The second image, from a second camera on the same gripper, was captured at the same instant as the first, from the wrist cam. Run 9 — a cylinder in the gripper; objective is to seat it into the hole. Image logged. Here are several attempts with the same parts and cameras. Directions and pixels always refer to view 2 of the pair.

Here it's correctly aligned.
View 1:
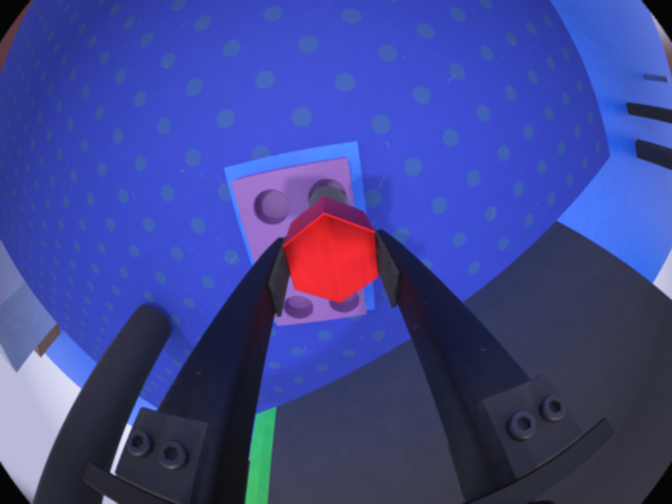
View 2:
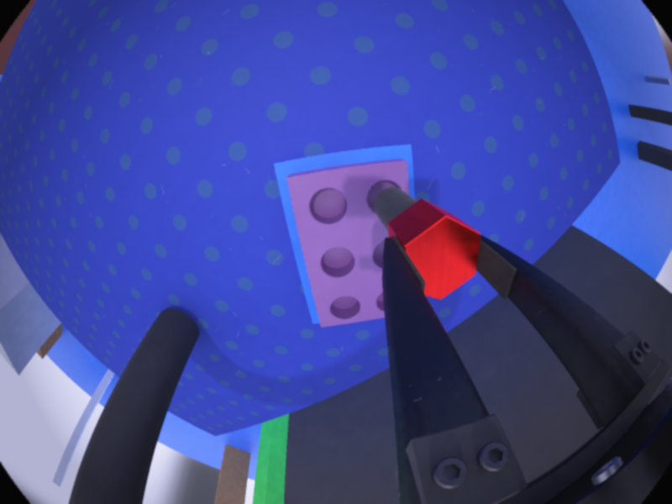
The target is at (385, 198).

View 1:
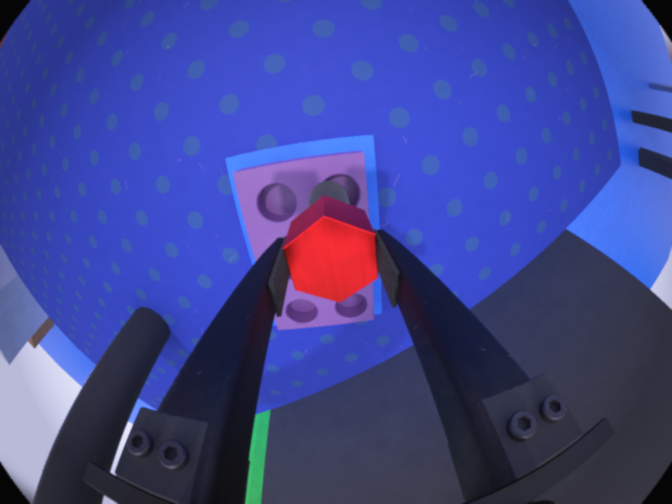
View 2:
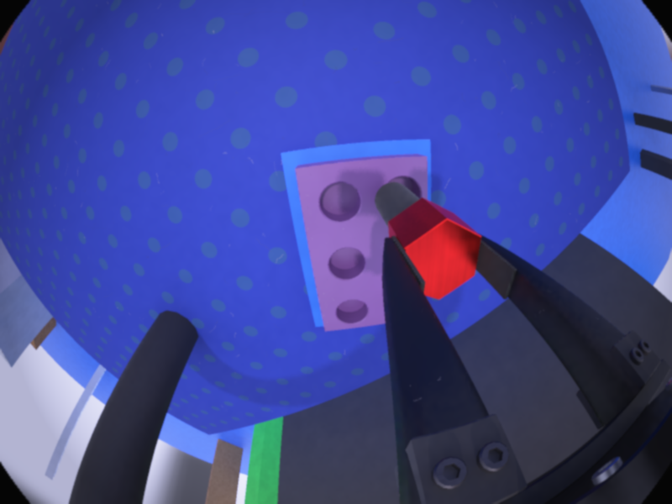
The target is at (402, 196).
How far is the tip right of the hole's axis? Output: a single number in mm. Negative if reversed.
-9

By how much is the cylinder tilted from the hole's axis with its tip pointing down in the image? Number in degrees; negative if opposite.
-2
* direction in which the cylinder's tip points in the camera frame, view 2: [-0.05, -0.49, 0.87]

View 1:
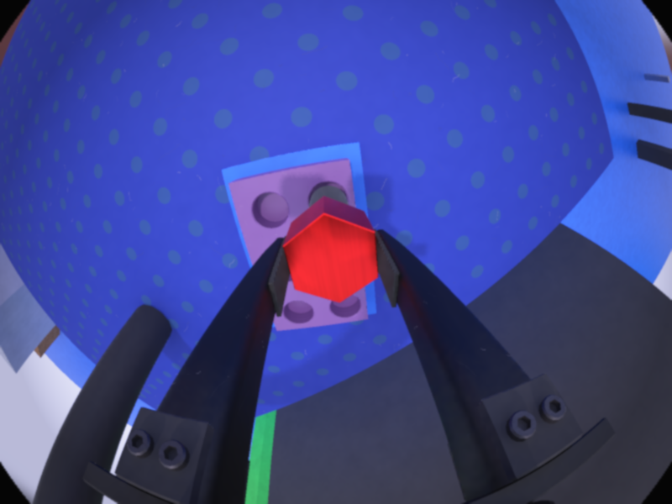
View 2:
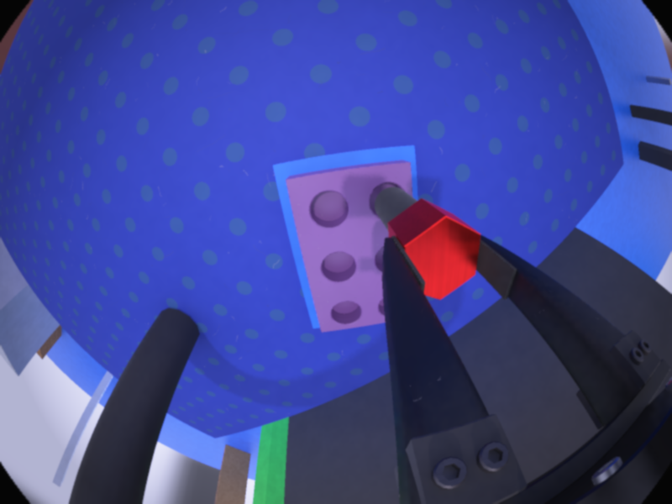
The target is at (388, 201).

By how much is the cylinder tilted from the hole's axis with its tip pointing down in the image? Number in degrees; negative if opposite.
0
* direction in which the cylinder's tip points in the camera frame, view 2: [-0.05, -0.44, 0.89]

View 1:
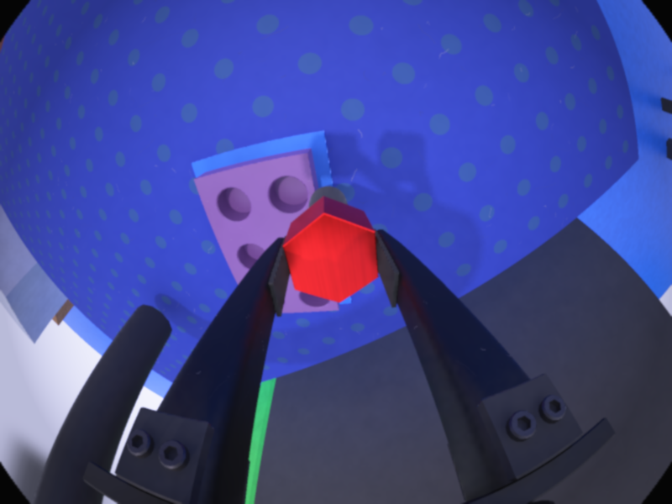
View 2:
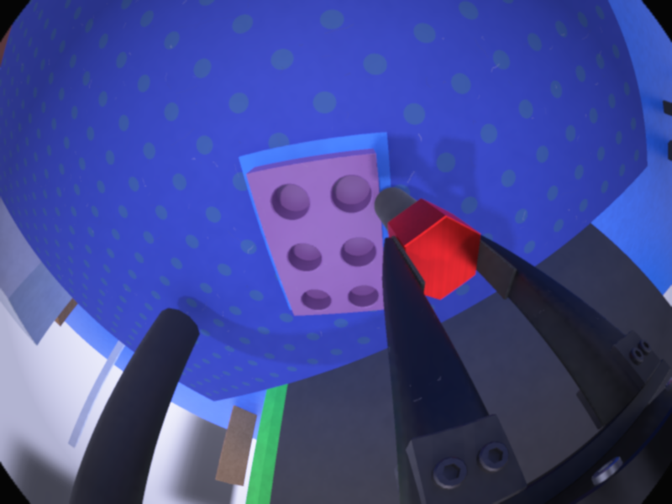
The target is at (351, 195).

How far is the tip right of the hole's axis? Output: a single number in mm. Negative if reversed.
30

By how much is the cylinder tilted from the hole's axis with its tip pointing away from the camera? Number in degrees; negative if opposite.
7
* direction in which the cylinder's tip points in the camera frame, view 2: [-0.05, -0.44, 0.90]
